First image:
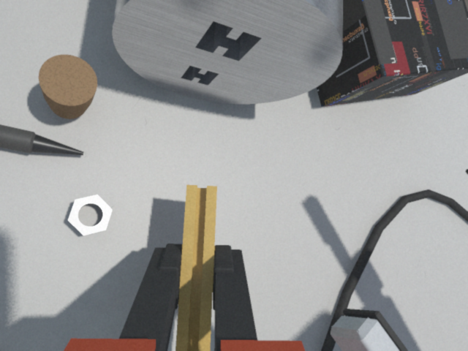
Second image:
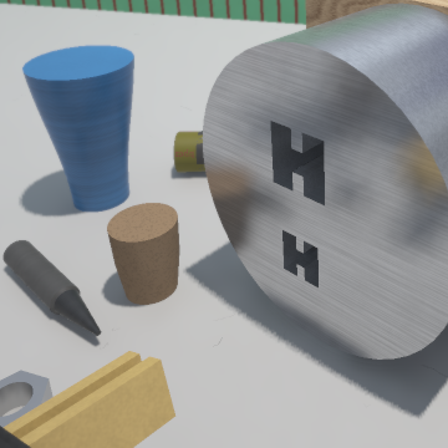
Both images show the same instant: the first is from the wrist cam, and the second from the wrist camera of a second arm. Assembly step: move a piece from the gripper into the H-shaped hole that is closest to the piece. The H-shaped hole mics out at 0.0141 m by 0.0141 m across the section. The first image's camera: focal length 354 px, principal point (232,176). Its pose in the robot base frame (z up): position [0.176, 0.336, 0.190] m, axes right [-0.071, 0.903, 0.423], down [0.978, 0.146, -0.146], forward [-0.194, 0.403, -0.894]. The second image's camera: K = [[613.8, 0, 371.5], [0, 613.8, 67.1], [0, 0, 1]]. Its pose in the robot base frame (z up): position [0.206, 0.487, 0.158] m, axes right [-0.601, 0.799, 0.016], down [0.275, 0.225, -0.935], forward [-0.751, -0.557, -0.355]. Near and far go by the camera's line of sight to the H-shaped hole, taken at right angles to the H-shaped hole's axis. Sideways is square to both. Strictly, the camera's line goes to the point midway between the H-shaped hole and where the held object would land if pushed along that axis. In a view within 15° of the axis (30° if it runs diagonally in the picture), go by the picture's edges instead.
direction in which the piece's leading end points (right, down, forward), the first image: [0.03, -0.96, 0.27]

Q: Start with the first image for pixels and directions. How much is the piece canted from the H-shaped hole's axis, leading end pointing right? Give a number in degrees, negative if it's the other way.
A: -1.8

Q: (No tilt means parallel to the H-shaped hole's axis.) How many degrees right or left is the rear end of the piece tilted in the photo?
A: 1.8° right.
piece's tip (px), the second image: (151,382)
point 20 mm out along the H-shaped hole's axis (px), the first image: (195,115)
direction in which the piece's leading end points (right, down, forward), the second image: [0.59, -0.19, 0.78]

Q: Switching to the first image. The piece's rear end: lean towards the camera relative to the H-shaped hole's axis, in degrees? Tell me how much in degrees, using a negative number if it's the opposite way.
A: 4.9

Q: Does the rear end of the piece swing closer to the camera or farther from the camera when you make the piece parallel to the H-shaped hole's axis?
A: farther

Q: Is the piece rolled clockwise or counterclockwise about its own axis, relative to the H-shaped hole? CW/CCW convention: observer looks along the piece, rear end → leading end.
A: counterclockwise

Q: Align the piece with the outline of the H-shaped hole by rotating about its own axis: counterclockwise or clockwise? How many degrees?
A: clockwise, 21.5°
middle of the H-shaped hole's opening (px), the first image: (199,75)

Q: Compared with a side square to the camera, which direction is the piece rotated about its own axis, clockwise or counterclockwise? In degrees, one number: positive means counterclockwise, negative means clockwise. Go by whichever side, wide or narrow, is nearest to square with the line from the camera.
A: 1.7

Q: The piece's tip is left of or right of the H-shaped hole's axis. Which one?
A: right

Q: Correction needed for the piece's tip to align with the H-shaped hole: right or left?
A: left
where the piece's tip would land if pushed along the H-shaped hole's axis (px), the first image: (212,76)
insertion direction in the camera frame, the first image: [0.07, -0.98, 0.19]
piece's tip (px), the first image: (202,189)
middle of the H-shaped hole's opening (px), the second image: (300,258)
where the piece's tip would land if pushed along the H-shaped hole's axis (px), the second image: (314,259)
